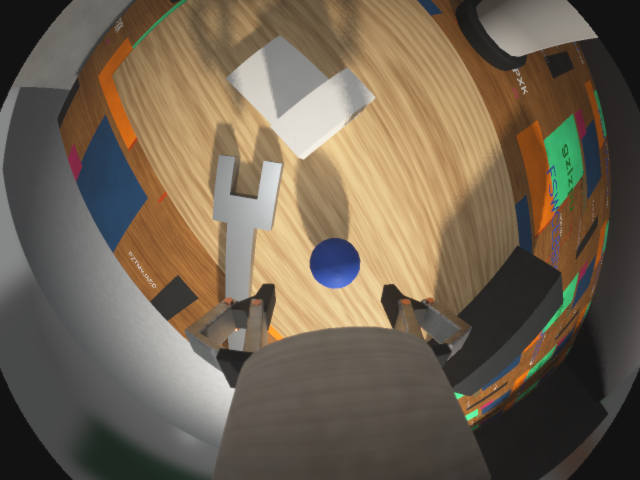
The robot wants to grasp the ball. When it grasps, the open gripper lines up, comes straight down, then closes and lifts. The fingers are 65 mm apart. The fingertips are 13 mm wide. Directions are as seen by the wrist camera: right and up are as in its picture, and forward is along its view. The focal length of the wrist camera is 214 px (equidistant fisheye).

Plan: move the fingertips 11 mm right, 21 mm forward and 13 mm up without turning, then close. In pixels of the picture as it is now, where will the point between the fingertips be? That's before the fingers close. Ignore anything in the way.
[344, 268]

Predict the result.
It slips out of the fingers as they lift.

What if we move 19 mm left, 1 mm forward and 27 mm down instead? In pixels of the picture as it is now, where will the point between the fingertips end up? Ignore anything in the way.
[298, 334]
